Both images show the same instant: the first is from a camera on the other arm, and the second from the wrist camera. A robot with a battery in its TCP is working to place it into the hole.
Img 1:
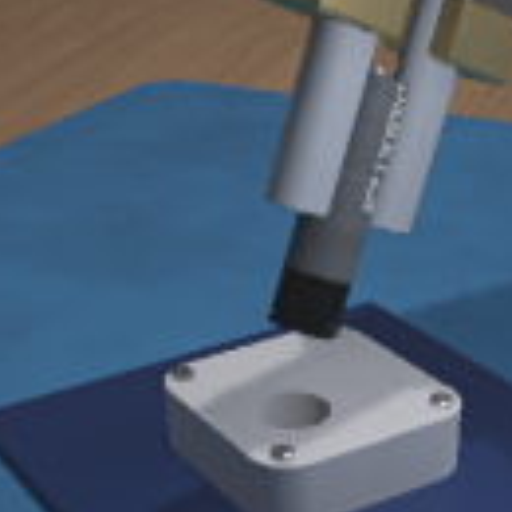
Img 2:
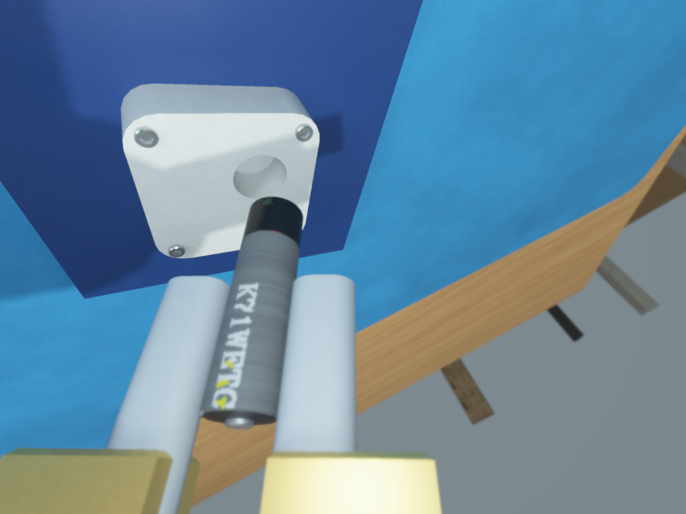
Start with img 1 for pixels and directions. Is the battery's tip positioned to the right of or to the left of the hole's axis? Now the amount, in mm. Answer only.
Right, 2.1 mm
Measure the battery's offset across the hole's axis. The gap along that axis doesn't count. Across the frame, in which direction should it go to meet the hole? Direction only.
left
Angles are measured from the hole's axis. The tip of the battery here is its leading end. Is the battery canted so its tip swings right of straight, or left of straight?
Left
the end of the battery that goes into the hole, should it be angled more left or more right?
right
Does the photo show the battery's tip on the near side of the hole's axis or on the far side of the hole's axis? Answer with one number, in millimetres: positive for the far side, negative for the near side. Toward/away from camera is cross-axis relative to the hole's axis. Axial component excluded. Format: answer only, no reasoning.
-2.1
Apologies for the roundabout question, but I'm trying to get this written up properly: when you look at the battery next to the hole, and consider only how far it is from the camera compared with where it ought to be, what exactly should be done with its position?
Move it farther from the camera
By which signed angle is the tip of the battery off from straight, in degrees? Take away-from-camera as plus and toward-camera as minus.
-17°
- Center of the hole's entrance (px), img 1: (292, 410)
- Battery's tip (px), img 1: (301, 329)
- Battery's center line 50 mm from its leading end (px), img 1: (374, 74)
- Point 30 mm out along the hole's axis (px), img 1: (290, 276)
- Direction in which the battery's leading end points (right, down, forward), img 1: [-0.26, 0.91, 0.31]
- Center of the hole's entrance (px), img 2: (260, 178)
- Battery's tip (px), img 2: (276, 214)
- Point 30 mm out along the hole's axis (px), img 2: (290, 250)
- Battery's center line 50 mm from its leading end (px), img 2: (240, 419)
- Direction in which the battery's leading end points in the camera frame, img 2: [0.01, -0.81, 0.58]
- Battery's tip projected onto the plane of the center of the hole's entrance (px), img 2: (258, 170)
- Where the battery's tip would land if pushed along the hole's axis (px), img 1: (302, 414)
